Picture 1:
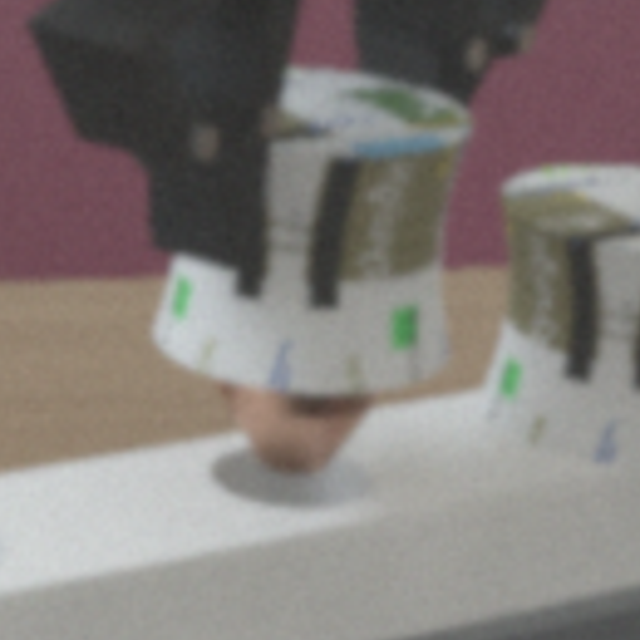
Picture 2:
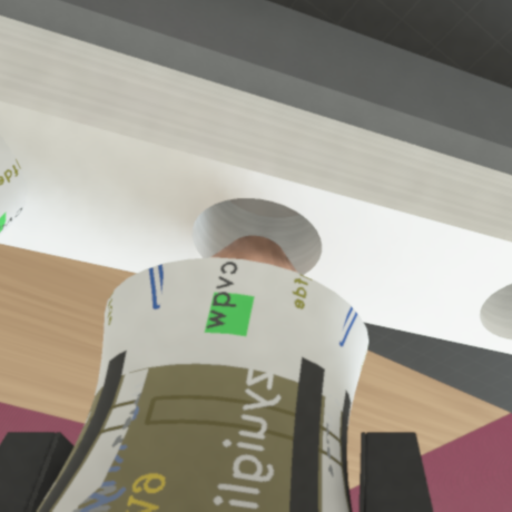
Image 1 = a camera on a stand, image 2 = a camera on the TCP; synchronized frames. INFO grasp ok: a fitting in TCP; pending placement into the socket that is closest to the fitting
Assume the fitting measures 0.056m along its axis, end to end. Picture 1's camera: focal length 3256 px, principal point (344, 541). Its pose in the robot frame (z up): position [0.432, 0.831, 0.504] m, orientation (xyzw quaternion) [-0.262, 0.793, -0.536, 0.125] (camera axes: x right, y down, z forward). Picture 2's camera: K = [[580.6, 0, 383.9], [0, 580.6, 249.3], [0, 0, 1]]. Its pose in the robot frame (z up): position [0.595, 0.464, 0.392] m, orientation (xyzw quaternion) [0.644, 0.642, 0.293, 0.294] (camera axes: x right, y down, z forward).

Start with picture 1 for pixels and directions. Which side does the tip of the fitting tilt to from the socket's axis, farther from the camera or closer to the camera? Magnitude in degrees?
0 degrees
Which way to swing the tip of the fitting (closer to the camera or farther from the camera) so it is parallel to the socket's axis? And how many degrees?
0 degrees
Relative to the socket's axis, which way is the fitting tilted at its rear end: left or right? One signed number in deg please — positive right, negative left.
0
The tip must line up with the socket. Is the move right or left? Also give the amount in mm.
0 mm
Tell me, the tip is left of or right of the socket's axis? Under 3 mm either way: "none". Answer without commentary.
none
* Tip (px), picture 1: (293, 462)
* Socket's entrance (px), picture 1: (292, 476)
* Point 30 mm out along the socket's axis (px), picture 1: (307, 292)
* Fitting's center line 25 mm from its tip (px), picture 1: (305, 308)
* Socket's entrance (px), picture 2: (258, 244)
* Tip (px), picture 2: (256, 253)
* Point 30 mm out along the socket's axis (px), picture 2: (232, 379)
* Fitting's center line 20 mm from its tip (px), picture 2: (240, 340)
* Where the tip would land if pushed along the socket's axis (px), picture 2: (258, 244)
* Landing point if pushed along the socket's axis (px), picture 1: (291, 476)
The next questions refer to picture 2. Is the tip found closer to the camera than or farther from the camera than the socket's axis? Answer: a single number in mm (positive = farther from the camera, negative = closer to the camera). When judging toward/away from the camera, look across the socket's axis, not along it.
0
